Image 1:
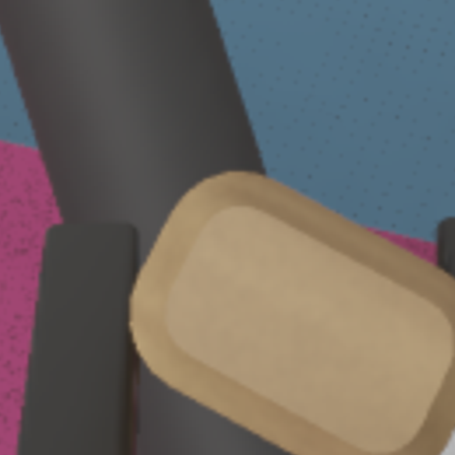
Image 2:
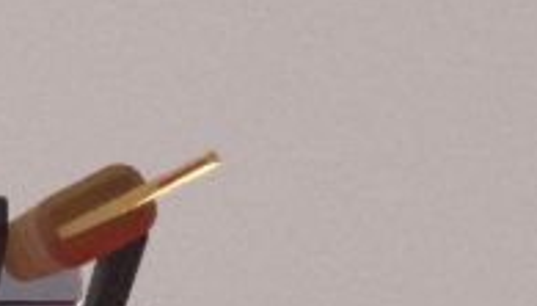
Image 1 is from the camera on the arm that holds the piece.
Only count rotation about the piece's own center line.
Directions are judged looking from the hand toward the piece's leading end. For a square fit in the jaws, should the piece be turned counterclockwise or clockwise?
Counterclockwise
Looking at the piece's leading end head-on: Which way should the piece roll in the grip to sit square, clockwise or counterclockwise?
Clockwise
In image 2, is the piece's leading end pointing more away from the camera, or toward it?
Toward
